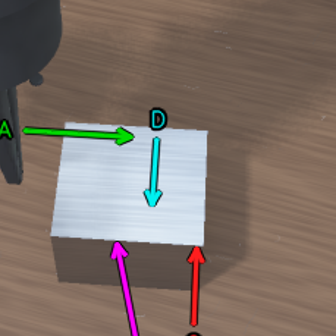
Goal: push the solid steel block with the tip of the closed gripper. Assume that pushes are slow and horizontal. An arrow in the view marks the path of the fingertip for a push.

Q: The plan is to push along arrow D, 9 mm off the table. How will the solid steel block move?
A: It slides, and turns clockwise by about 15° (seen from above).
